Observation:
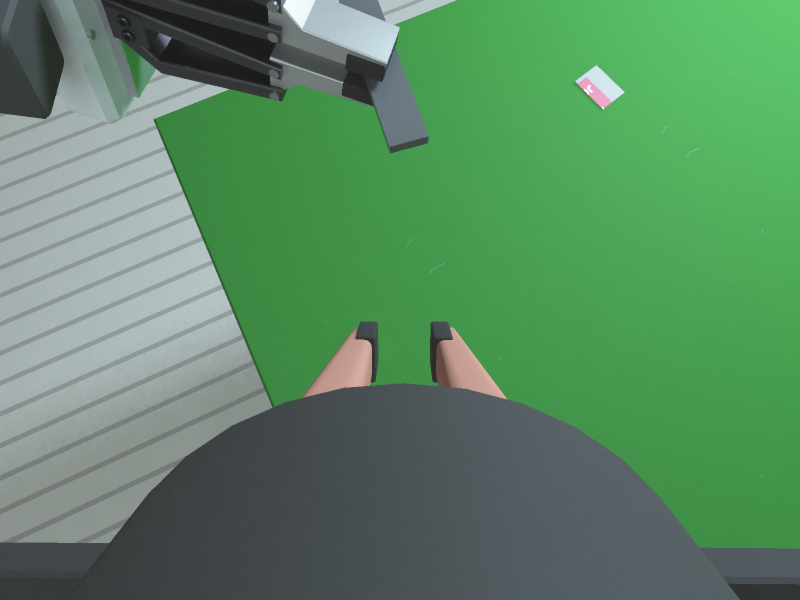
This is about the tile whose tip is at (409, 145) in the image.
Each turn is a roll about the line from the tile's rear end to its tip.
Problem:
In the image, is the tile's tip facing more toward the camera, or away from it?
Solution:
Toward
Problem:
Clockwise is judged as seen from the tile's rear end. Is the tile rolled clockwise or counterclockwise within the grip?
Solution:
Clockwise
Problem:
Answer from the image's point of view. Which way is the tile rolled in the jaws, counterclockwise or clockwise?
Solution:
Counterclockwise
